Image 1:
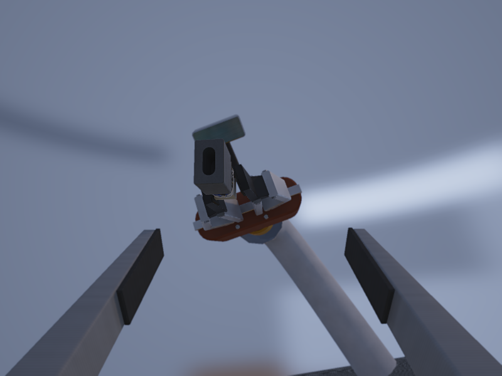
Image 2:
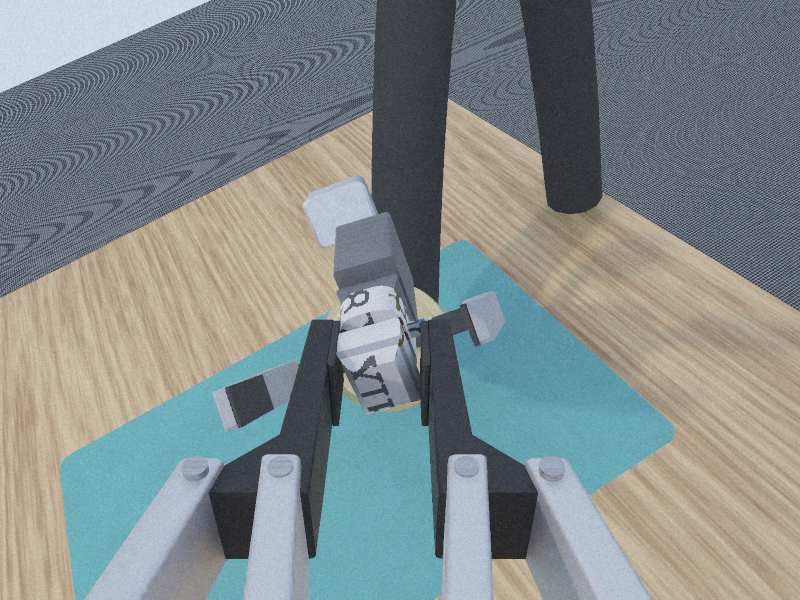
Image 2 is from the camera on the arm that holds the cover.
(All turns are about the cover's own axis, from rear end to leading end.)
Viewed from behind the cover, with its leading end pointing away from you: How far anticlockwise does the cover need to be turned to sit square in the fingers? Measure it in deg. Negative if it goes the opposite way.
-16.8
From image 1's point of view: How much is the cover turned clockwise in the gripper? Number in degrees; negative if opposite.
16.8
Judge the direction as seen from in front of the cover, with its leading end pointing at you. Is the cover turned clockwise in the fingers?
yes
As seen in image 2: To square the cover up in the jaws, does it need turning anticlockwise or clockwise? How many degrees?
16.8° clockwise
